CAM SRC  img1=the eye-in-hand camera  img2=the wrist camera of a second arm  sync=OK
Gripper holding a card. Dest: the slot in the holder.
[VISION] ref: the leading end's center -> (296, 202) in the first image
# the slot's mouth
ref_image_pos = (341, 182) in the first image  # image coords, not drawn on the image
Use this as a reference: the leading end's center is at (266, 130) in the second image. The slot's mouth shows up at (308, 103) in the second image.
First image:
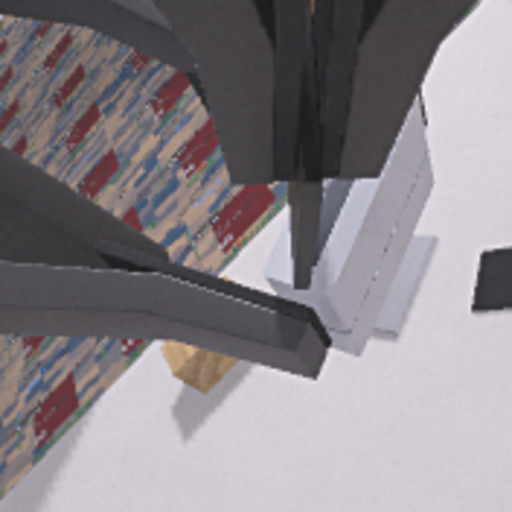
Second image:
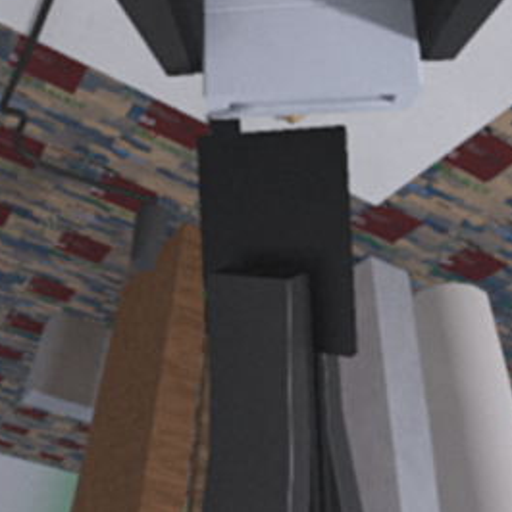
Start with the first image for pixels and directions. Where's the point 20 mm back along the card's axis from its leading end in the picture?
(301, 128)
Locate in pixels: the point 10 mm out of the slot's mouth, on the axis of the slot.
(326, 143)
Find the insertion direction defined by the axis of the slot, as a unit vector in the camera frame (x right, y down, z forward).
[0.36, 0.39, 0.85]
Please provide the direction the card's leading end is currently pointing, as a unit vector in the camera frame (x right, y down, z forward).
[0.12, 0.31, 0.94]
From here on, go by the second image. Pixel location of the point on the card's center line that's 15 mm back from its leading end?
(270, 230)
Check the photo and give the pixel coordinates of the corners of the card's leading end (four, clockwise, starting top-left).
(195, 135), (341, 124), (346, 124), (203, 135)
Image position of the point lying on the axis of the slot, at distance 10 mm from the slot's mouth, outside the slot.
(312, 165)
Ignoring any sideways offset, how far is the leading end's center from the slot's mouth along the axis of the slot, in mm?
5.0 mm
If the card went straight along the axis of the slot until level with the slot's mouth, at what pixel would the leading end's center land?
(265, 99)
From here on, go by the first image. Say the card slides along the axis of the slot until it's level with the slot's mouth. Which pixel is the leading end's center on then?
(304, 220)
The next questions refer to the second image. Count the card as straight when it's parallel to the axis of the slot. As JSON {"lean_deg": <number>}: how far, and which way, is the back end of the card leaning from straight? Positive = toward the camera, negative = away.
{"lean_deg": -16}
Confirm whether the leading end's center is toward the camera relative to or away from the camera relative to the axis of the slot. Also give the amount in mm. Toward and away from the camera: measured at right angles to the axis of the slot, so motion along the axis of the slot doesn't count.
2.7 mm toward
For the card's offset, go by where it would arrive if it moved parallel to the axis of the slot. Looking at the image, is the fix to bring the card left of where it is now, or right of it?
The fix is to bring it right.
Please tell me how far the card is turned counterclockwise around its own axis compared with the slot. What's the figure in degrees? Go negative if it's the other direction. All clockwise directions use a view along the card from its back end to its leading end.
26
